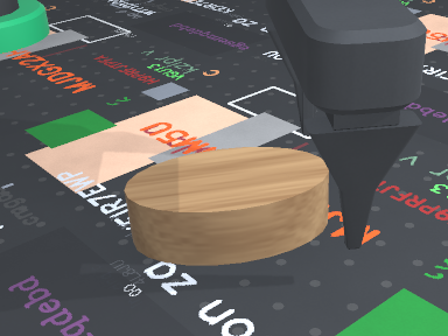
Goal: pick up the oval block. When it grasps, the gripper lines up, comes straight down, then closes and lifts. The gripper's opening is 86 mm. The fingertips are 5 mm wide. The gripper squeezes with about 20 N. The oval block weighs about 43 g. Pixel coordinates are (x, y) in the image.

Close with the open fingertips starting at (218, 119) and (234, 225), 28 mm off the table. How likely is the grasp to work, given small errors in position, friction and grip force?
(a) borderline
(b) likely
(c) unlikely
c
